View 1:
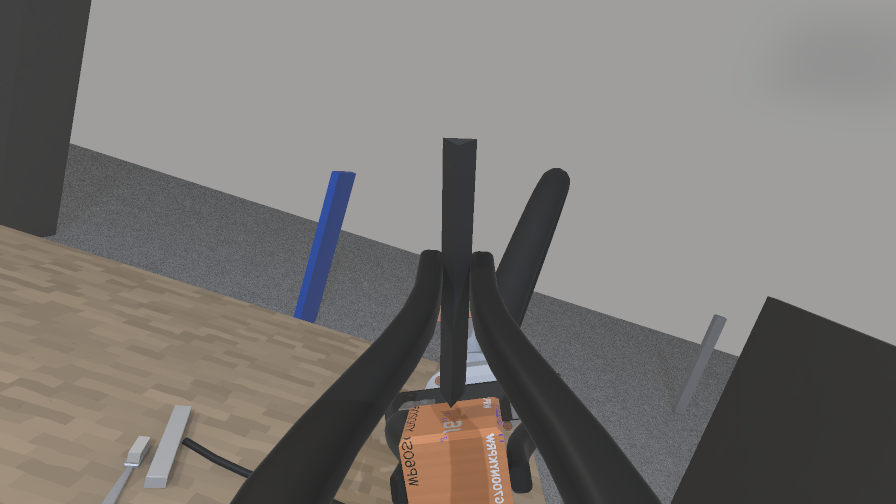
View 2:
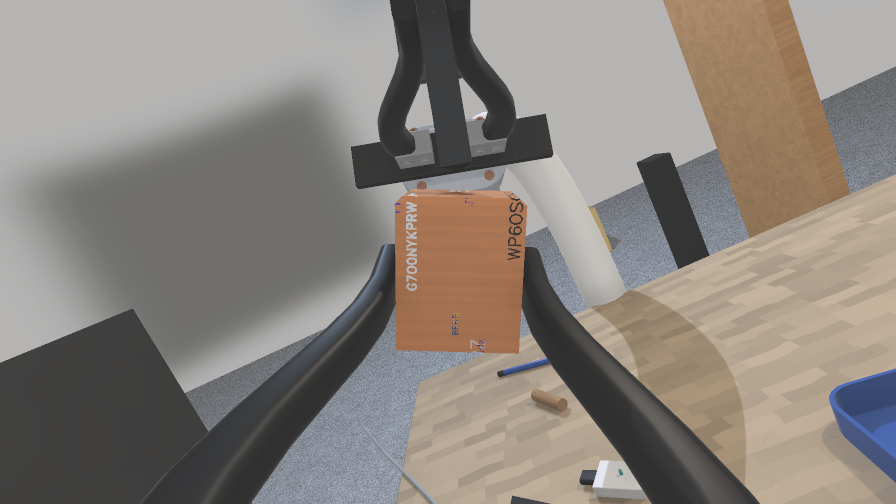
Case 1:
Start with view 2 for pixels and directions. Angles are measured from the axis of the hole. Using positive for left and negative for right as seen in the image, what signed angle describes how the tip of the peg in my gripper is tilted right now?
-10.0°

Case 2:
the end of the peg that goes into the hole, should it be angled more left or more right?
left

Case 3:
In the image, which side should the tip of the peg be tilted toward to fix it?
Left

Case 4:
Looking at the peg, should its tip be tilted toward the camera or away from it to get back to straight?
away

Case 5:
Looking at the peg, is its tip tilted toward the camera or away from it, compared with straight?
toward

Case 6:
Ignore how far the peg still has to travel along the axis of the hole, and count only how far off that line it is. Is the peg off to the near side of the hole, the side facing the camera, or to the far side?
far

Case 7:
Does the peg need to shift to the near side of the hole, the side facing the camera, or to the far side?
near
